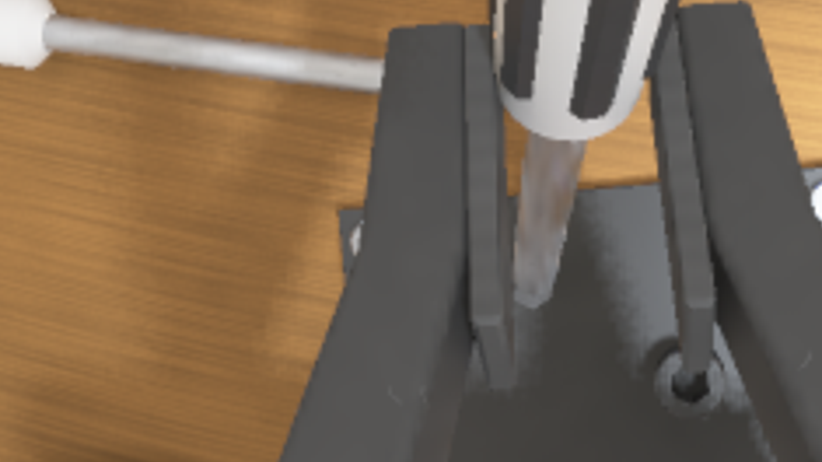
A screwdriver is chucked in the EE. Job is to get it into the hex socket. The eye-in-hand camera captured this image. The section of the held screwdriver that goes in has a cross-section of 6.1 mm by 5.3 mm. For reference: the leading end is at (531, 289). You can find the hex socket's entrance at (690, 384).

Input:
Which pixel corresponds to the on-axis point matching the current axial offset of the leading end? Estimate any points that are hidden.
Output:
(690, 392)
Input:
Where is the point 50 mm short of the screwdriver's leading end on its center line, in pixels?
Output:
(548, 189)
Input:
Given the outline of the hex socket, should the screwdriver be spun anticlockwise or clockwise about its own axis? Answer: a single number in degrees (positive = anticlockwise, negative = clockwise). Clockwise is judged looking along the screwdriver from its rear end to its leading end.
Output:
1
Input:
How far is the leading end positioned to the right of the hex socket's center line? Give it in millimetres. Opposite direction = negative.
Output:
-23
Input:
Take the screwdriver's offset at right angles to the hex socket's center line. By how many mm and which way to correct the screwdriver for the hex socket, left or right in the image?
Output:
23 mm right
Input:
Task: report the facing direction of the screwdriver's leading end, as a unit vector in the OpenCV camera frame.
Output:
[-0.14, 0.40, 0.90]
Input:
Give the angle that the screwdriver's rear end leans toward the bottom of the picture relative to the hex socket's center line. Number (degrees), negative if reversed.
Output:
-19
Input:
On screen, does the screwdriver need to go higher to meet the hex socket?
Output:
No
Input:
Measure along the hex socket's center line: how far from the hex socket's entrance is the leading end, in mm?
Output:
Can't tell exactly when looking along the axis: roughly 2 to 24 mm. A side view would help.
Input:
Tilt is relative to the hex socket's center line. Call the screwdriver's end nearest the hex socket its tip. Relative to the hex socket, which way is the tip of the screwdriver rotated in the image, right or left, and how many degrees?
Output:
Left, 8 degrees
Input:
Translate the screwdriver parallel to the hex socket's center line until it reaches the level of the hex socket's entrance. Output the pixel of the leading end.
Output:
(536, 284)
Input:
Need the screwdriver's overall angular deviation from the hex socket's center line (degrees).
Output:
21°
